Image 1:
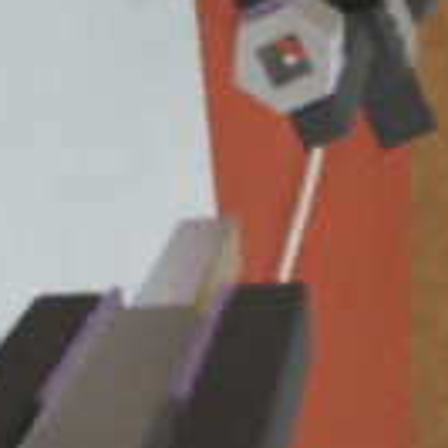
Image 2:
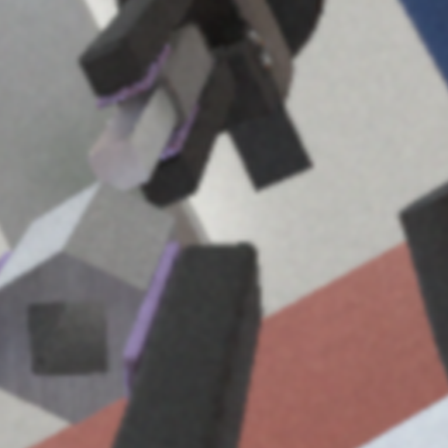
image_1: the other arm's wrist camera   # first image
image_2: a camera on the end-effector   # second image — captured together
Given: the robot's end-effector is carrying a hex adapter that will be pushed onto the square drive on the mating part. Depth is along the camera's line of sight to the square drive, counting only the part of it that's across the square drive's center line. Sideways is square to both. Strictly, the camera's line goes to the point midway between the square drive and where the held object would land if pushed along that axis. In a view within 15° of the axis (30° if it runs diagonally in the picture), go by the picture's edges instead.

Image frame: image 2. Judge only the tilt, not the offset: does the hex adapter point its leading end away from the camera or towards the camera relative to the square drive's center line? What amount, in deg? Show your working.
Leading end at (107, 257)
20 mm back along its center line: (78, 318)
If it were straight, that would be at (78, 318)
The difference has a component of 0.0 px towards the camera
At about 7.17 px/mm, that's 0.0 / 7.17 = 0.0 mm
Its rear end leans asin(0.0 / 20) = 0° that way
Answer: 0 deg

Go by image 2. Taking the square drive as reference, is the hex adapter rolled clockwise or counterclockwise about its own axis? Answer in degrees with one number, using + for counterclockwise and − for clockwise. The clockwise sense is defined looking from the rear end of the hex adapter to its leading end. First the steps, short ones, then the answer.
Across its leading end, its midline runs from (37, 259) to (178, 255)
Matched to the square drive, that would run from (44, 284) to (171, 230)
So it's rolled about 22° clockwise
Answer: -22

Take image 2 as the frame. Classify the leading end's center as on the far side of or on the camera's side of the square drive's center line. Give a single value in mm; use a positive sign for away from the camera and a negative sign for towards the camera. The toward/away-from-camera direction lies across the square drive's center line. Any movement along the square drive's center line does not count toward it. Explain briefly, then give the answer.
Image 2: leading end at (107, 257), square drive at (118, 167)
Image 1: leading end at (284, 60), square drive at (209, 244)
Let g be the gap along the axis, d the offset away from image 2's camera, and s the offset to the right in image 2
s ≈ 5.5 mm
In image 2 it looks 11.8 mm out along the axis: 0.37 g + 0.93 d - 0.03 s = 11.8
In image 1 it looks 41.3 mm out along the axis: 0.39 g - 0.91 d + 0.12 s = 41.3
Solving: g = 69.6 mm, d = -14.8 mm
Answer: -14.8

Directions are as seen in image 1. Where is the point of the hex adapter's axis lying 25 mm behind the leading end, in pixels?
(297, 37)

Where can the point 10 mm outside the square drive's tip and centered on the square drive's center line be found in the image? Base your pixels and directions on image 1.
(220, 223)

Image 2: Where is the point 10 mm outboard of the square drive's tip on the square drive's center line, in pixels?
(108, 185)

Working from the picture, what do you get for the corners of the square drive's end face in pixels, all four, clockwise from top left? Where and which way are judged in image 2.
(86, 156), (129, 137), (150, 179), (107, 198)

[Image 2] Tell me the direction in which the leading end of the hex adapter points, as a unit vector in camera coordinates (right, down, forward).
[0.01, -0.17, 0.99]

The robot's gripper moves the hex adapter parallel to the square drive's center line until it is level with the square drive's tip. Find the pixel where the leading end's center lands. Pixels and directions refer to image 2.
(176, 116)

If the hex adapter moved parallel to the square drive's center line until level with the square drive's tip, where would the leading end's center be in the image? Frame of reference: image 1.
(231, 154)
